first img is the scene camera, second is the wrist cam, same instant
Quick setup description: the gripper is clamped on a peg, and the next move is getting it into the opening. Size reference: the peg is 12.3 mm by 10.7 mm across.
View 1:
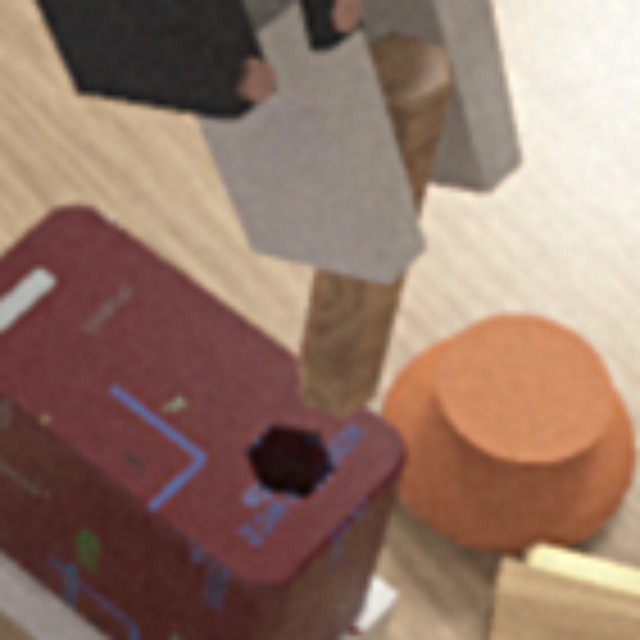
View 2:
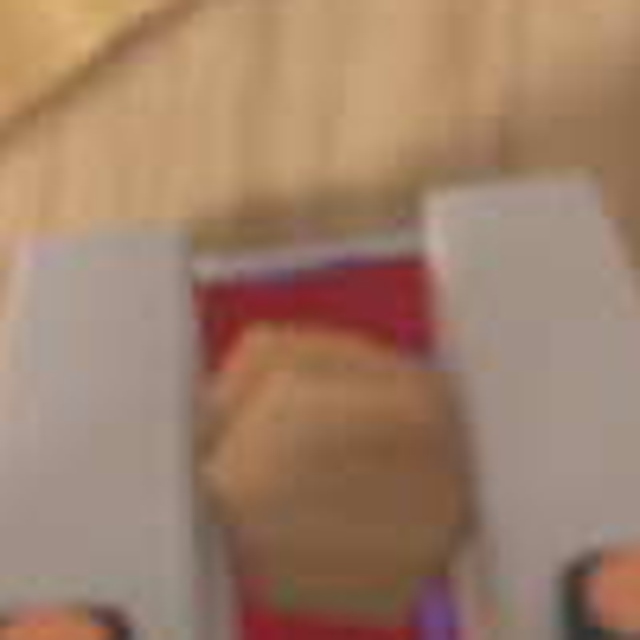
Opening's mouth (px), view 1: [290, 460]
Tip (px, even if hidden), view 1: [335, 384]
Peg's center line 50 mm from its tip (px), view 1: [384, 160]
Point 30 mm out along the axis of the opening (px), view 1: [312, 346]
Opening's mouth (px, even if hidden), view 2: [303, 441]
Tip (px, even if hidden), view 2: [291, 406]
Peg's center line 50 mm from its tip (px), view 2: [325, 461]
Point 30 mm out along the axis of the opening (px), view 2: [320, 471]
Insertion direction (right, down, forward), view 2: [0.01, -0.12, 0.99]
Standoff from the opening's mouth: 23.5 mm
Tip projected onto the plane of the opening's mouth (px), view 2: [281, 389]
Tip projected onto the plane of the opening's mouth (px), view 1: [316, 472]
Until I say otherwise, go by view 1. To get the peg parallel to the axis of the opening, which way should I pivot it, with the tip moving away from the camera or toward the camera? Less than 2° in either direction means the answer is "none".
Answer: none
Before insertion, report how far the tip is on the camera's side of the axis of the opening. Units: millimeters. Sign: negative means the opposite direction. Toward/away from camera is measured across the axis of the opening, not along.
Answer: 1.0
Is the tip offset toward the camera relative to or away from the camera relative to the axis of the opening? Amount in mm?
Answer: Toward, 1.0 mm
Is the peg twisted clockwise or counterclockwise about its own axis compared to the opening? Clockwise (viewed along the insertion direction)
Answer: Clockwise
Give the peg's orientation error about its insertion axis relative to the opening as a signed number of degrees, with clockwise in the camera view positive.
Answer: 12.9°
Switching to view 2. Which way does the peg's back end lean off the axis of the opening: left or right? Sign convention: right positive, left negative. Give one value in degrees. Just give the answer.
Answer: 0.0
